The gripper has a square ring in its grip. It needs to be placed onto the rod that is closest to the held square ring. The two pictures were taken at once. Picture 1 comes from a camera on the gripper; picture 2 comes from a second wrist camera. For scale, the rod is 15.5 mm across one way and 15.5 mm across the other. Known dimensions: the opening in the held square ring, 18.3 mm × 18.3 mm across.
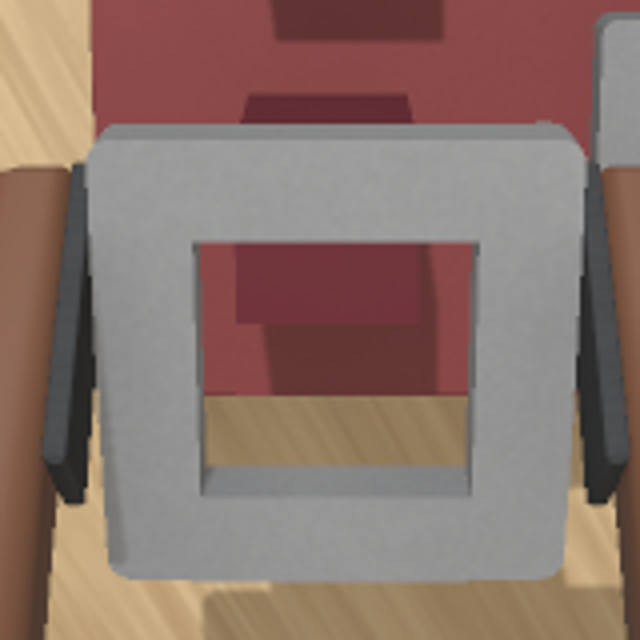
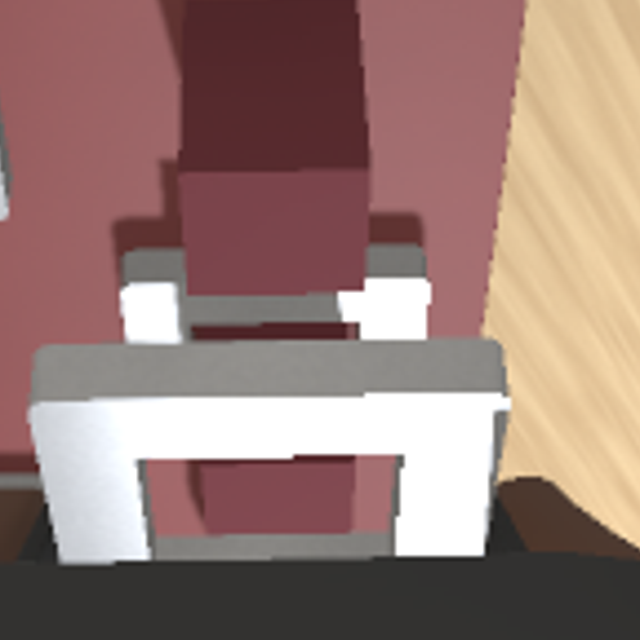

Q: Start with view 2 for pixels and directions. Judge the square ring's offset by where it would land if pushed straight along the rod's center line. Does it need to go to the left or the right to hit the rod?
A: right

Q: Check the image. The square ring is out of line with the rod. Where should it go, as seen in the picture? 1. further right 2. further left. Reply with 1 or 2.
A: 1

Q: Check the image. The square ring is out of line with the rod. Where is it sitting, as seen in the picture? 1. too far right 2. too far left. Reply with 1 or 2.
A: 2
